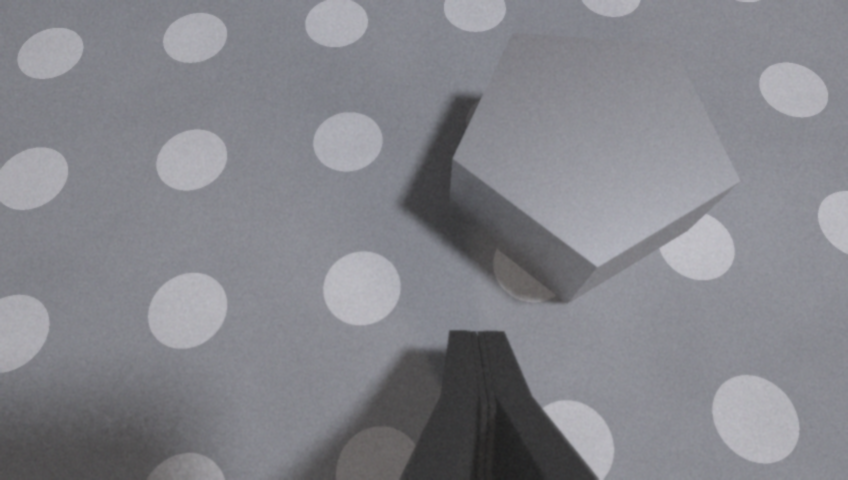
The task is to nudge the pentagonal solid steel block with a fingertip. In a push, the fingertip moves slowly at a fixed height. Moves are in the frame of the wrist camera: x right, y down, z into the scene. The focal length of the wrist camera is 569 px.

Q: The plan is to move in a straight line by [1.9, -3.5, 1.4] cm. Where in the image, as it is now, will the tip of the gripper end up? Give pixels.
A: [549, 219]

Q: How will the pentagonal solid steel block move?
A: It slides along with almost no turn.

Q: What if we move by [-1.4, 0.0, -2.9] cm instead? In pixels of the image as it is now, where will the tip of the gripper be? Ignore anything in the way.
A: [405, 420]
